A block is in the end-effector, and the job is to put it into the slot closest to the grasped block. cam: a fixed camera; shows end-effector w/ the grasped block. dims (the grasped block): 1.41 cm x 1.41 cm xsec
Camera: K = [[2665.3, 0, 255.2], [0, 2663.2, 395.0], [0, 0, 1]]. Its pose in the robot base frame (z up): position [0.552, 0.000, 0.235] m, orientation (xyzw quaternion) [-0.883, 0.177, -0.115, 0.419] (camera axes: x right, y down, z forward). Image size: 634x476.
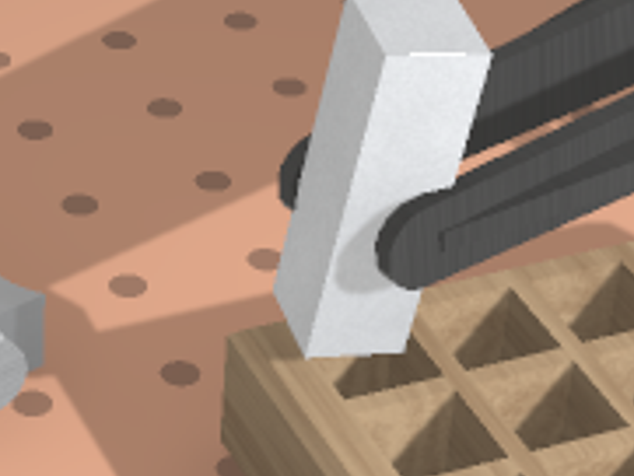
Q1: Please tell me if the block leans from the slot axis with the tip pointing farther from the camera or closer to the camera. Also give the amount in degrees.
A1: 1° farther
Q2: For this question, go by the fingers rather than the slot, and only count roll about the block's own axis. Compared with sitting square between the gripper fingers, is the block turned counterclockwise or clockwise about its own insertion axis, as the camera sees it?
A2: Clockwise
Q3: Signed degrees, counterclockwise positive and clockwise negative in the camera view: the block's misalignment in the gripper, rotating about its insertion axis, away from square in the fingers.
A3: -17°
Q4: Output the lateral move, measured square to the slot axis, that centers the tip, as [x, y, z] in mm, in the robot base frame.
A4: [5.8, 0.3, 0.0]
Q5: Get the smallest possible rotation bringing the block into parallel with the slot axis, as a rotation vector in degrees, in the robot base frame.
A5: [-5, -6, 0]
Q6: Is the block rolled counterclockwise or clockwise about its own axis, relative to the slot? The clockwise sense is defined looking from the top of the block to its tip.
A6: clockwise
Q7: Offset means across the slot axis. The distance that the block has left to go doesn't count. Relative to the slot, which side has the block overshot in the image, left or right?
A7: Left
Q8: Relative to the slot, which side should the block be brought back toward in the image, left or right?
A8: Right
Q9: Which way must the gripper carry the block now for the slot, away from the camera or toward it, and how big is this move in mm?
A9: Away from the camera, 3.1 mm.
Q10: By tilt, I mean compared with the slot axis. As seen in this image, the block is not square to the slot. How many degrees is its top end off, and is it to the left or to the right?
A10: 8 degrees, to the right
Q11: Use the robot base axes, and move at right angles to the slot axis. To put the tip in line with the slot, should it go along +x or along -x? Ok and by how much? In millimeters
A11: 5.8 mm +x
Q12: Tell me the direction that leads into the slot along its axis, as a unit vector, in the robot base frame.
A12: [0.00, 0.00, -1.00]
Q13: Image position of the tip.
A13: (337, 321)
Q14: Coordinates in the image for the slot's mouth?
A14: (370, 355)
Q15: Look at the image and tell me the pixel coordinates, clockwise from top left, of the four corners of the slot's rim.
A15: (296, 335), (395, 312), (444, 375), (344, 400)
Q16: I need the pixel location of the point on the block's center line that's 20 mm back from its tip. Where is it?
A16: (369, 202)
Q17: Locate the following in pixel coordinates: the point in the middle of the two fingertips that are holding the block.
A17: (333, 225)
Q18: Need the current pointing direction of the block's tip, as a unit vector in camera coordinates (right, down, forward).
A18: [-0.19, 0.75, 0.64]
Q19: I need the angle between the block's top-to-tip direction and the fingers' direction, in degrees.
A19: 80
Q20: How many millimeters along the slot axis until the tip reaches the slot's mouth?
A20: 7.5 mm
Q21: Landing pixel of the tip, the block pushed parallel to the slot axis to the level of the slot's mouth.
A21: (333, 365)
